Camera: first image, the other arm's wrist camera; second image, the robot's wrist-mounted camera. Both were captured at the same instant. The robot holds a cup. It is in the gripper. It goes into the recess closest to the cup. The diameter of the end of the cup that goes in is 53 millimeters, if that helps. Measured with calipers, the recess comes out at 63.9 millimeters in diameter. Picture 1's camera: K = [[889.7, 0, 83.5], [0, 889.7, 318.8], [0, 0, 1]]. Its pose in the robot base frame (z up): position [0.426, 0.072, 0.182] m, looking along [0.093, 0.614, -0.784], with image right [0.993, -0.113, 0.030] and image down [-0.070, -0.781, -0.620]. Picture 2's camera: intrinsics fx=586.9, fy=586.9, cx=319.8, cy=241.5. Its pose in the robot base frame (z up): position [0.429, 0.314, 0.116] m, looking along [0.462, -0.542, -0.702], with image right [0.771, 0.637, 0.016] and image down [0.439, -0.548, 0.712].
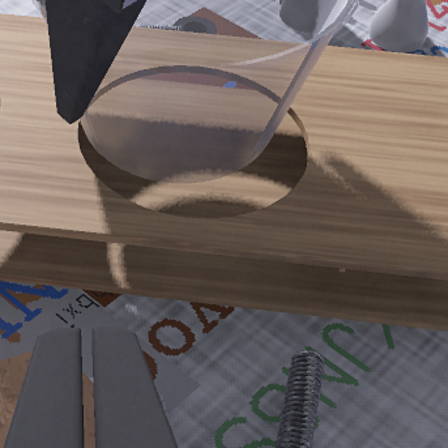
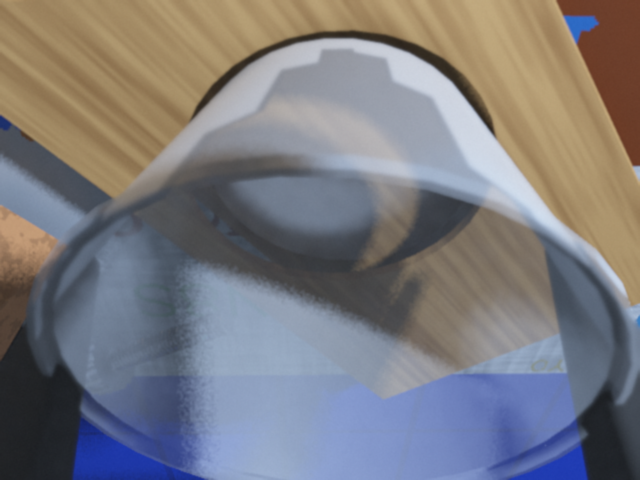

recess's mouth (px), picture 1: (193, 135)
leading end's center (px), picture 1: (177, 112)
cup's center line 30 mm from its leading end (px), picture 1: (186, 20)
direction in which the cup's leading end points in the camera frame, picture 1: [0.01, 0.56, 0.83]
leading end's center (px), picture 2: (340, 167)
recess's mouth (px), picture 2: (339, 178)
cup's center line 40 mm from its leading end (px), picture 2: (329, 342)
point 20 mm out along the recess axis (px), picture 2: (343, 248)
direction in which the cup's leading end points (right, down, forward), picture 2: [0.06, -0.72, 0.69]
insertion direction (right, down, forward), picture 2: [-0.02, -0.71, 0.70]
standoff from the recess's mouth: 4 mm
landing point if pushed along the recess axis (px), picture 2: (339, 153)
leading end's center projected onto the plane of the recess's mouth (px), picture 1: (175, 125)
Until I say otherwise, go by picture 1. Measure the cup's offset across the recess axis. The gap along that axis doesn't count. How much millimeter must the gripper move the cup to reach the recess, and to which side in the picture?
5 mm to the right
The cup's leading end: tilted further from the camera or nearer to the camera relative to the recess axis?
further
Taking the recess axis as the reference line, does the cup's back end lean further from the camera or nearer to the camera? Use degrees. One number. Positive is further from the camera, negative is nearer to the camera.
-4
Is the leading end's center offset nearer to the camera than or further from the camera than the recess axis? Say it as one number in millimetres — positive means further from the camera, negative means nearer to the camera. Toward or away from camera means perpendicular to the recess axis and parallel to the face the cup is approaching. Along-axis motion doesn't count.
+4
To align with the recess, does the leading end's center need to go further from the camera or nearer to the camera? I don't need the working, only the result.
nearer
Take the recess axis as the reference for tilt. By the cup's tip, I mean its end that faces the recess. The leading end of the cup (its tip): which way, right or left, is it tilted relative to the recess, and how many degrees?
Right, 2°
